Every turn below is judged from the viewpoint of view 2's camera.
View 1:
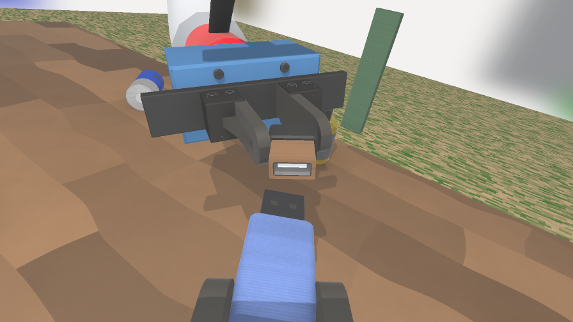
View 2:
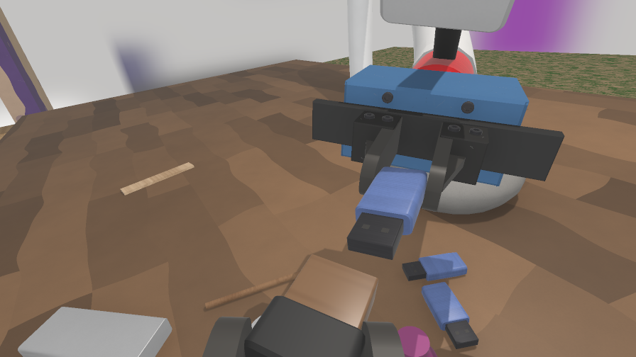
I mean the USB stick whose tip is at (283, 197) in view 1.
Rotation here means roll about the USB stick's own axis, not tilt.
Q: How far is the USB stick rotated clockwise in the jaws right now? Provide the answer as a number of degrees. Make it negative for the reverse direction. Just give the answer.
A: -8
